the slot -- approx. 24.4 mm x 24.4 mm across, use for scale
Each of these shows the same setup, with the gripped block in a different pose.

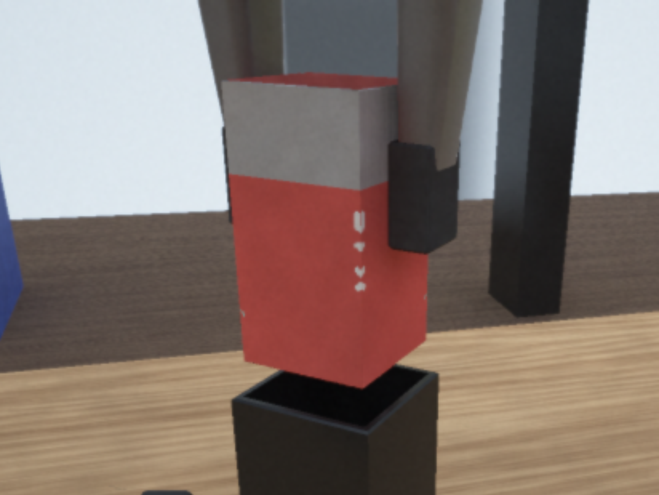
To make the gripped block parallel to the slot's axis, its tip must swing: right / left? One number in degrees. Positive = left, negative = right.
0
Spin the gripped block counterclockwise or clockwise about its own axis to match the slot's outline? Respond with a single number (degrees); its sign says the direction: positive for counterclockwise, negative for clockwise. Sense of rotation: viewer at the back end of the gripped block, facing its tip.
0
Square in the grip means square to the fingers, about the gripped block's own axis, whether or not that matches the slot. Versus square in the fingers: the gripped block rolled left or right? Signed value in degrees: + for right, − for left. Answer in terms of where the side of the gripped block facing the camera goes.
0
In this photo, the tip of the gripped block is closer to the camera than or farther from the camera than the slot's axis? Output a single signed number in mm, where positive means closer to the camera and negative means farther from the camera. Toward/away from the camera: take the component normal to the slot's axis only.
0.0
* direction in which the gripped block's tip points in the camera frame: [-0.03, 0.91, 0.42]

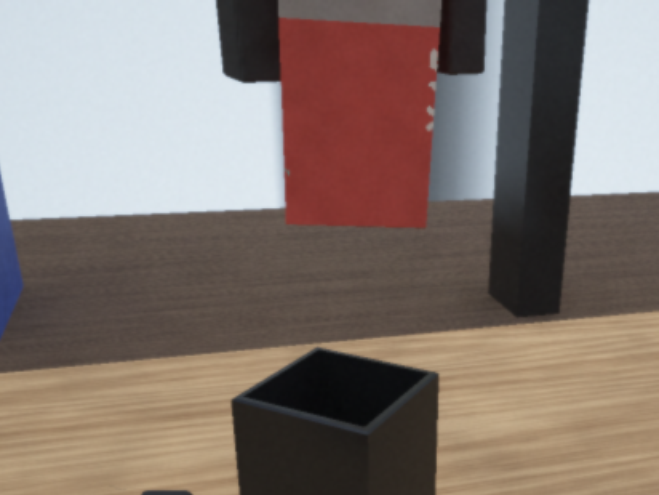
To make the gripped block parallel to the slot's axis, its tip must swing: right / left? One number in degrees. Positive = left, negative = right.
-2
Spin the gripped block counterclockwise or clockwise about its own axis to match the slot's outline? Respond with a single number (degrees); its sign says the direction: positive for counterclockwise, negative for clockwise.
-31
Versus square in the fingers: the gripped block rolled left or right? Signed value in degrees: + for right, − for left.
-21
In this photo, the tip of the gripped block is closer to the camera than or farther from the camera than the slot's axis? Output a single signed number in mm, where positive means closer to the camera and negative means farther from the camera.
-12.0
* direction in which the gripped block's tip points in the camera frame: [-0.07, 0.83, 0.55]

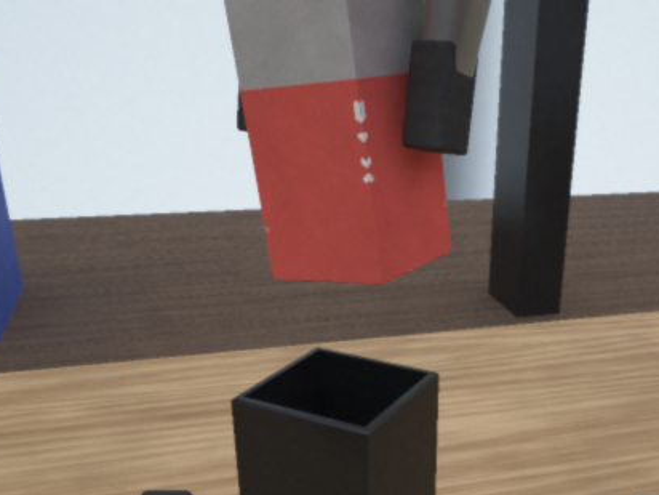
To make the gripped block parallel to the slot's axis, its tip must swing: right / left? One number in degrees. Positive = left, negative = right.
+7
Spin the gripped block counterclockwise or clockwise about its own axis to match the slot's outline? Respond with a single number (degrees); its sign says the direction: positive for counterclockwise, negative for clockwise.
+5
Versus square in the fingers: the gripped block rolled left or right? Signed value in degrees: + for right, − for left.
-5
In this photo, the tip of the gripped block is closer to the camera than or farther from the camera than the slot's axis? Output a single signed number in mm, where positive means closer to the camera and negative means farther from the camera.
-9.1
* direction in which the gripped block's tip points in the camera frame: [0.10, 0.92, 0.37]

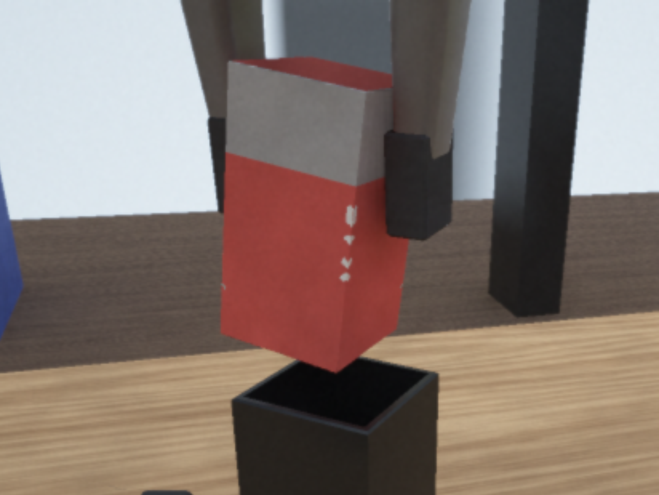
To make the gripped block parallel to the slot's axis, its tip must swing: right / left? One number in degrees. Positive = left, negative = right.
-7
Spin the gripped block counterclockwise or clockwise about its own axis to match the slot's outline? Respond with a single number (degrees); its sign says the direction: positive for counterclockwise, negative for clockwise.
-2
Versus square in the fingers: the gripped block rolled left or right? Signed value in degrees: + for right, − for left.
0
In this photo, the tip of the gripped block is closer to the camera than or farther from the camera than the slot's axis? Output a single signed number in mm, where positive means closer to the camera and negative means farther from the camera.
-6.6
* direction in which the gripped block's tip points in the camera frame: [-0.15, 0.88, 0.46]

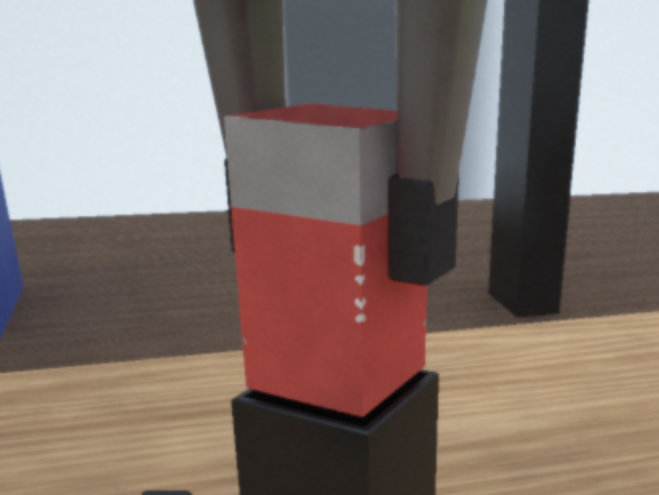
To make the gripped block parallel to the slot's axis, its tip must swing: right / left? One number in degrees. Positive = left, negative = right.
0
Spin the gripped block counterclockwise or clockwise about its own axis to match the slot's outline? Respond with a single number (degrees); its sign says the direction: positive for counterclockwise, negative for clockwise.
0
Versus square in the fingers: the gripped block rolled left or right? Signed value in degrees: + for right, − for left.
0
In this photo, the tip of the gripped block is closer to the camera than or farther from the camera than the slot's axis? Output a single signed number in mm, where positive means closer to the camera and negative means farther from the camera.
0.0
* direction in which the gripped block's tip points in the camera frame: [-0.03, 0.91, 0.42]

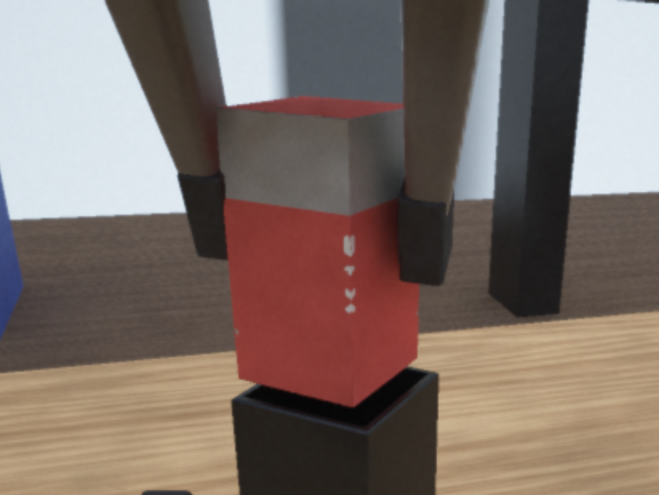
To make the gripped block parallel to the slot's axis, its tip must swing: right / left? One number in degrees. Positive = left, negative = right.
0
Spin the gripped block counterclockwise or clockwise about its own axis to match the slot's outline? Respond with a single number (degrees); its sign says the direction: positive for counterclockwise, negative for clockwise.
+1
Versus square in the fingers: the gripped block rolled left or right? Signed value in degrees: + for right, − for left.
-17
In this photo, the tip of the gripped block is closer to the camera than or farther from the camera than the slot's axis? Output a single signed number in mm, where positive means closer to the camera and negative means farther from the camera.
-1.4
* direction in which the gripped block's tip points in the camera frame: [-0.03, 0.91, 0.42]

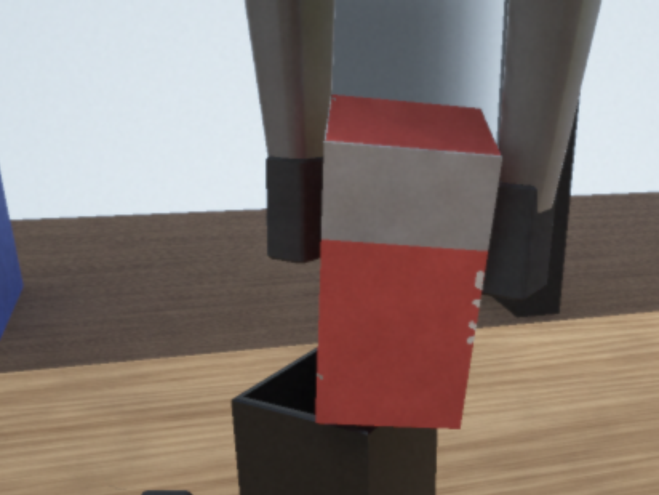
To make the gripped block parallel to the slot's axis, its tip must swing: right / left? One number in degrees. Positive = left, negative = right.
-4
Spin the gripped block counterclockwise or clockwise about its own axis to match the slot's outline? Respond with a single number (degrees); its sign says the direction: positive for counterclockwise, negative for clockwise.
-30
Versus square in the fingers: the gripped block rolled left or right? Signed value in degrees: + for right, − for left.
+29
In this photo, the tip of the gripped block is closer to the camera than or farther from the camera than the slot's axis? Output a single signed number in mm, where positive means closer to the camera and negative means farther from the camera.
+6.9
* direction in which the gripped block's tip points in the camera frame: [-0.11, 0.83, 0.55]

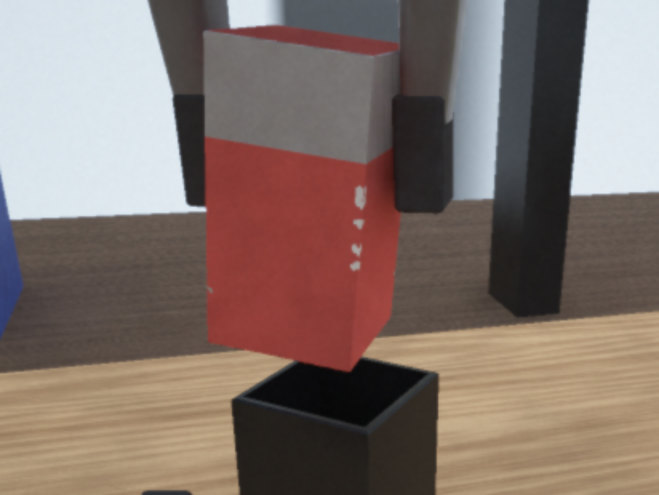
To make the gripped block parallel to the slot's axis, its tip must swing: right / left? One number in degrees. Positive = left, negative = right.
-5
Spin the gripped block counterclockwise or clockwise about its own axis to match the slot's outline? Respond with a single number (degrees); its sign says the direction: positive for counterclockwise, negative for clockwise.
-13
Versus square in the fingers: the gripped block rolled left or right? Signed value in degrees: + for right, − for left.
-3
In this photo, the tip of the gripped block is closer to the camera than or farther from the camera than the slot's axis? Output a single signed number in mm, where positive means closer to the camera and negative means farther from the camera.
+5.3
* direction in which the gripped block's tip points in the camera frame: [-0.12, 0.88, 0.46]
